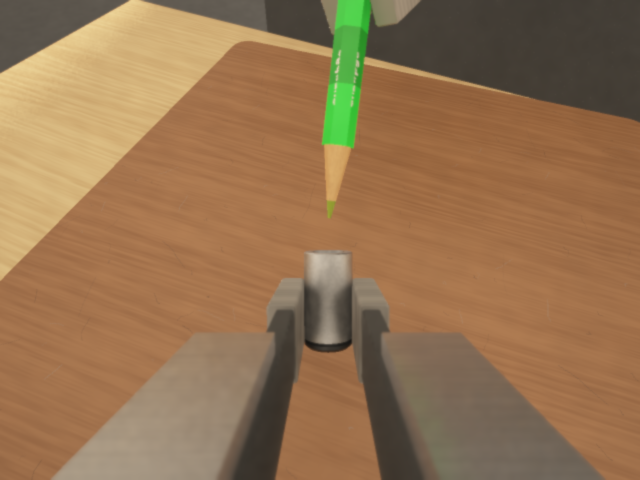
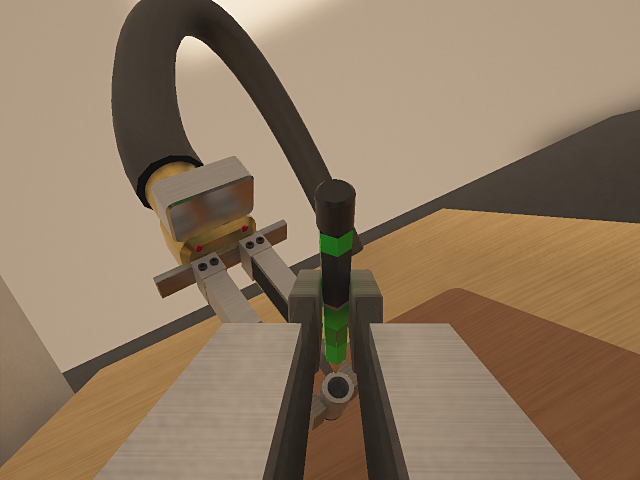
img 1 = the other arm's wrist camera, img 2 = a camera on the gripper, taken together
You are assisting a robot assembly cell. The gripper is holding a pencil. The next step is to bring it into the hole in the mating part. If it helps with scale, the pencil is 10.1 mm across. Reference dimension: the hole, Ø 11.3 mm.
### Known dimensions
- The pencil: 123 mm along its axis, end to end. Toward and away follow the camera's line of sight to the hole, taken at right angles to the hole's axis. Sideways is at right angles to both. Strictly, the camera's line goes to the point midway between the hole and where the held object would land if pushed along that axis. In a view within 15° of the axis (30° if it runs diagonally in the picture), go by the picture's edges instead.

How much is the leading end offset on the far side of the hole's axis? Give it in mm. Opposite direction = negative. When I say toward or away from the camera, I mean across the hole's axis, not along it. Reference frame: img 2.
1.9
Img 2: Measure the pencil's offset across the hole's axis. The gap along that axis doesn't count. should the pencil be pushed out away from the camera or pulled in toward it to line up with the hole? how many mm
pulled in toward the camera, 1.9 mm
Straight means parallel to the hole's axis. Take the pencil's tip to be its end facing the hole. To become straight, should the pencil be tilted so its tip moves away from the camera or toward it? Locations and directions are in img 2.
It should be tilted so its tip moves toward the camera.
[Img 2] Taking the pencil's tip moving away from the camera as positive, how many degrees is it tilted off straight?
4°
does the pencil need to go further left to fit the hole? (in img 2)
no
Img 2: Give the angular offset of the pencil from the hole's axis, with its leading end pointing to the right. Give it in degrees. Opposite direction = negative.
7
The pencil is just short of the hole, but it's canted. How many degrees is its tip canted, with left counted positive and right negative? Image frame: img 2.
-7°
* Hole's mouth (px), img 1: (328, 251)
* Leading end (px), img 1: (329, 218)
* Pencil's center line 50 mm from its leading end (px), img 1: (348, 57)
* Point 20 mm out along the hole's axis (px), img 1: (328, 192)
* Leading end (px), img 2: (335, 372)
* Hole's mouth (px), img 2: (338, 387)
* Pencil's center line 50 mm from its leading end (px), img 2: (335, 327)
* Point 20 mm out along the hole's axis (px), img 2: (344, 373)
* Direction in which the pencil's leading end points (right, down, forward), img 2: [0.02, 0.62, 0.78]
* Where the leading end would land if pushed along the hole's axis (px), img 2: (332, 380)
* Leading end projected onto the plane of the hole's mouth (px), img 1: (329, 252)
